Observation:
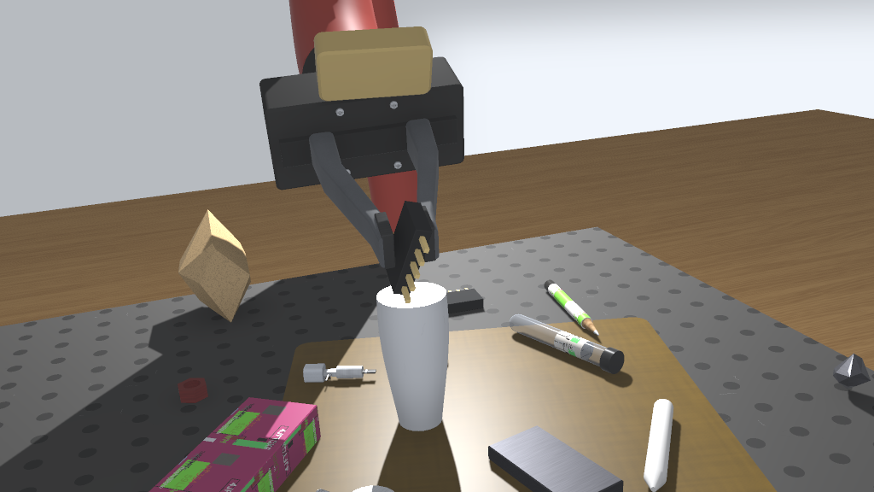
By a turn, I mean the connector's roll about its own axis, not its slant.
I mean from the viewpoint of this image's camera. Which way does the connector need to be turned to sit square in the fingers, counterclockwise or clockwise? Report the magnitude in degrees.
Counterclockwise, 20 degrees
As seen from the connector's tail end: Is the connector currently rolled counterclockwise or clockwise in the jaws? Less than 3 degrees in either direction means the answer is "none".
Counterclockwise
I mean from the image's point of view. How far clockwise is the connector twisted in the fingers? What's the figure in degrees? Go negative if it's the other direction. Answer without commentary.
20
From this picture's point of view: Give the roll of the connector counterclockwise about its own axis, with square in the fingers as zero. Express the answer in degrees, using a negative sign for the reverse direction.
-20
